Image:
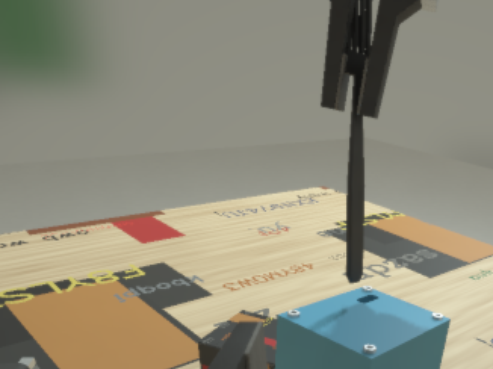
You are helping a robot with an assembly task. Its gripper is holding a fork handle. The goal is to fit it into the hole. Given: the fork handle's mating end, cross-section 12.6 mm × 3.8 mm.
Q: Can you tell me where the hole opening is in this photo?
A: [367, 298]
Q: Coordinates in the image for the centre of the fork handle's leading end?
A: [354, 282]
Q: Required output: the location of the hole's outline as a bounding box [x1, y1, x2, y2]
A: [357, 294, 378, 302]
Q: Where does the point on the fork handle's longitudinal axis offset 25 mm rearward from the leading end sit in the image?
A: [355, 234]
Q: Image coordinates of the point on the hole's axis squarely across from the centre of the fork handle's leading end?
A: [370, 279]
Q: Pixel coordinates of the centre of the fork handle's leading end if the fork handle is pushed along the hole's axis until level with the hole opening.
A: [351, 302]
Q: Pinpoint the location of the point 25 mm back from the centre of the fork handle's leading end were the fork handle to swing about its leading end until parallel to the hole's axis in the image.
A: [360, 236]
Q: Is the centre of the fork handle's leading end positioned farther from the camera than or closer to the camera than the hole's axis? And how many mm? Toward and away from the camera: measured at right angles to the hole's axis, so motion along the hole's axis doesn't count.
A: Can't tell exactly from this view: probably between 10 mm closer and 0 mm. A closer look or another angle would help.
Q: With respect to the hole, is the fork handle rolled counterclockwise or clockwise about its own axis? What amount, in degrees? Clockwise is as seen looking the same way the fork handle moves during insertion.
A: Unclear from this view: probably between 15° clockwise and 15° counterclockwise. A closer look or another angle would help.
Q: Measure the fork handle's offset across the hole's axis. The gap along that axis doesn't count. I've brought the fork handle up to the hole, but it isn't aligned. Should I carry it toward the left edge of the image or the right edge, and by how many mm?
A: The right edge, 8 mm
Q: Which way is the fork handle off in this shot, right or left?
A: It's off to the left.
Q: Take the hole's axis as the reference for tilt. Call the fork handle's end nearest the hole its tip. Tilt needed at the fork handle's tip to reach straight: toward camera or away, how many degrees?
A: Away, 9°
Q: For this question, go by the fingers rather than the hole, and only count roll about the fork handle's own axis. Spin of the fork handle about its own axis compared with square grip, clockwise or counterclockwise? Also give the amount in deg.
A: Hard to tell from this view: somewhere between 48° clockwise and 18° clockwise. I'd look again from closer, or from another side.
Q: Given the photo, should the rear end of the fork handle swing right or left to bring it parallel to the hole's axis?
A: Right
